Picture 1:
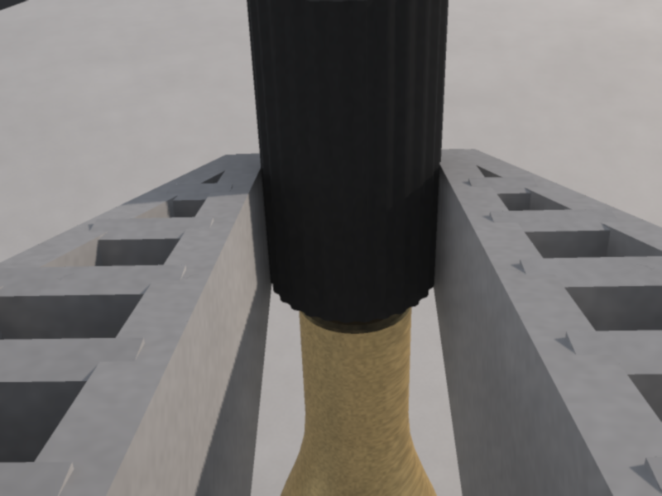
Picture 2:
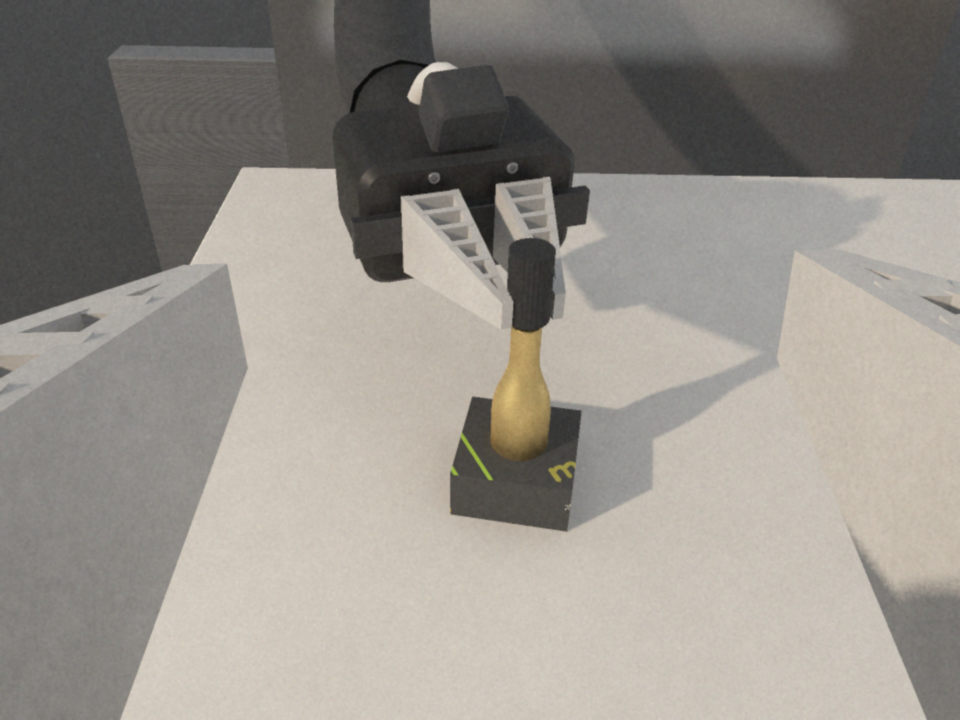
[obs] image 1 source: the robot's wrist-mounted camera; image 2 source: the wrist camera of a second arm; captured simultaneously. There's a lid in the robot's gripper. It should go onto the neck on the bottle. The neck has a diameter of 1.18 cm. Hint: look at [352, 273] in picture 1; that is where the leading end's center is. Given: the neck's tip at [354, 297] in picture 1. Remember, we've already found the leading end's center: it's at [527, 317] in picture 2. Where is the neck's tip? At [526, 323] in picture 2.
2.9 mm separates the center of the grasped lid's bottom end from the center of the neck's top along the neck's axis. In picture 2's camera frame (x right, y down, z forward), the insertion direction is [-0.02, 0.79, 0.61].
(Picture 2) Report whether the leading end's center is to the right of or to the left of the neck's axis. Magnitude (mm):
right, 0.2 mm
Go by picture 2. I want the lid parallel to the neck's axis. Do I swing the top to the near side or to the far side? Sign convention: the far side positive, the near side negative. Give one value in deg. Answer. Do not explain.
0
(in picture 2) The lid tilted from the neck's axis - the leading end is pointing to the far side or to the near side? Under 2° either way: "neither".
neither
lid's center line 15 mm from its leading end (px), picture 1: [349, 136]
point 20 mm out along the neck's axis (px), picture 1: [351, 115]
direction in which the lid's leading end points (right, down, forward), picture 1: [0.04, 0.86, 0.52]
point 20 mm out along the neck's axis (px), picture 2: [529, 278]
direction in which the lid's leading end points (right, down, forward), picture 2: [-0.02, 0.79, 0.61]
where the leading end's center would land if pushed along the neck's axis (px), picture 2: [527, 323]
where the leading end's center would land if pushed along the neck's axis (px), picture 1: [352, 297]
